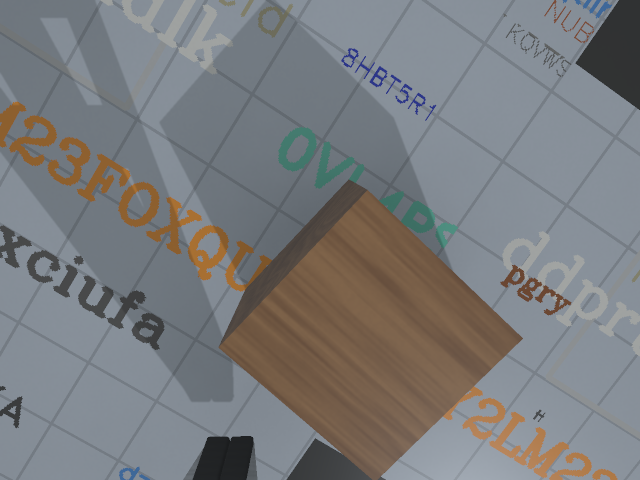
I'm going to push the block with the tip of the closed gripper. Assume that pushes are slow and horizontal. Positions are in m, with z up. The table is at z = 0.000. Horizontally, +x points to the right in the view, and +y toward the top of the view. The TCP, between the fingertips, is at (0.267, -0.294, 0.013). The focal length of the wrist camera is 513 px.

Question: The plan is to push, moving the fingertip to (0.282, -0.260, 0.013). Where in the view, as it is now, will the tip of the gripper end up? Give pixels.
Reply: (294, 313)

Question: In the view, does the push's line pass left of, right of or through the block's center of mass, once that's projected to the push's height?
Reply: Left of it

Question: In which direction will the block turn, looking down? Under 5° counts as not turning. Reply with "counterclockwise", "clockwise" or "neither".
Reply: clockwise

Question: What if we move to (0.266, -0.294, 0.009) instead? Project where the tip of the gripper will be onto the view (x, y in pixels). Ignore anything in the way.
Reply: (227, 447)
